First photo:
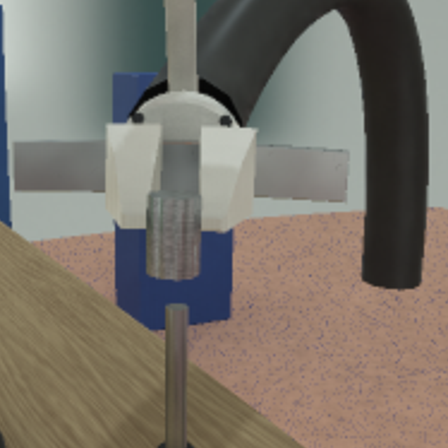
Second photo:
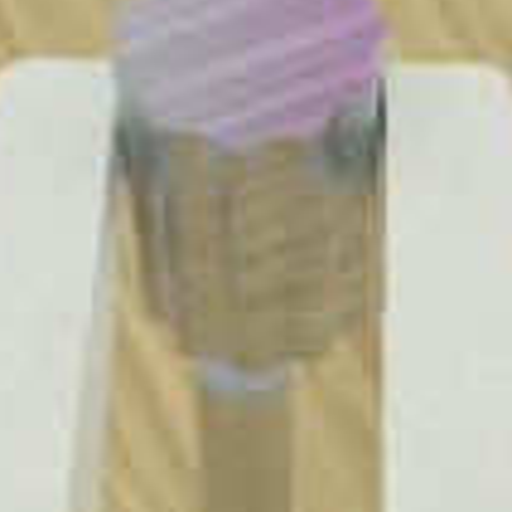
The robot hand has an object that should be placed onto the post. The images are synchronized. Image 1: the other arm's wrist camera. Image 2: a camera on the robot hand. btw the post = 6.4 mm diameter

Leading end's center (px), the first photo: (172, 272)
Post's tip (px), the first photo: (176, 306)
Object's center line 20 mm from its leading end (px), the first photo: (174, 202)
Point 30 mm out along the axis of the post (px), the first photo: (177, 201)
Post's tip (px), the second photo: (242, 351)
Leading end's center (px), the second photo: (260, 267)
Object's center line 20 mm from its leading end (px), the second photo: (248, 59)
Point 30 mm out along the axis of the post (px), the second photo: (233, 53)
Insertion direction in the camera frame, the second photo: [-0.03, 0.64, 0.77]
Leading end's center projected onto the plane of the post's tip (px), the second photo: (262, 355)
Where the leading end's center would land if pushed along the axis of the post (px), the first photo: (172, 306)
